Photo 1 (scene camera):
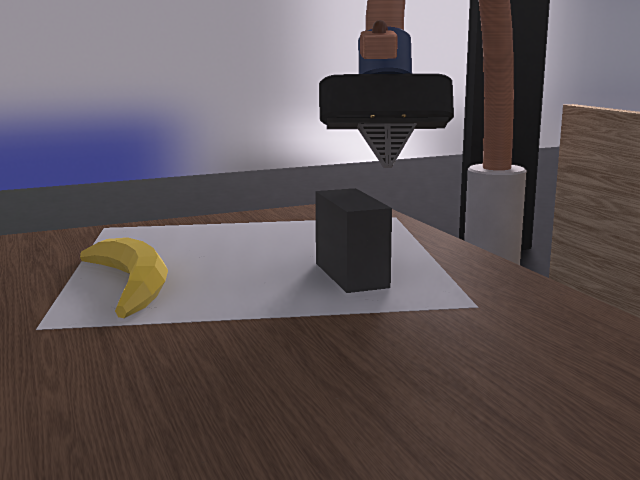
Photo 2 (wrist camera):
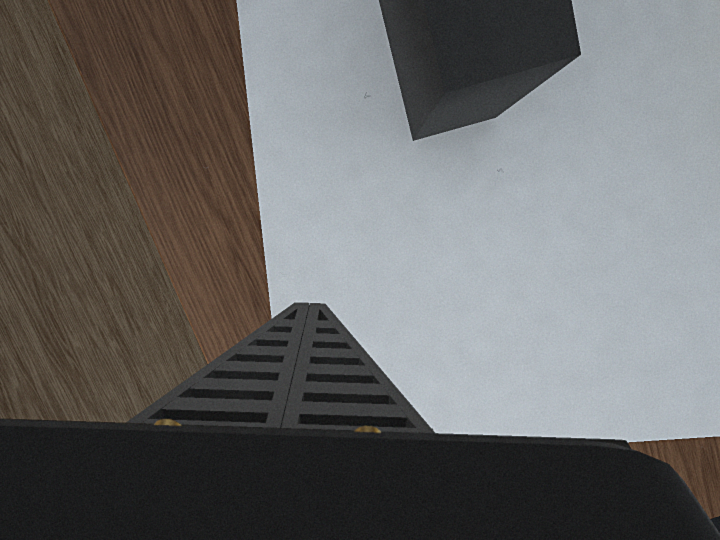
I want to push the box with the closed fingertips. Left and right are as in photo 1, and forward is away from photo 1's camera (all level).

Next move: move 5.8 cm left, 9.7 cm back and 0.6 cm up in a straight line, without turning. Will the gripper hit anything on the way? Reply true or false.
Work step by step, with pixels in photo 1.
Path of the gripper's tip: (387, 166) to (336, 178)
Height above the table: 8.4 cm to 9.0 cm
Nothing is in the way.
Answer: false
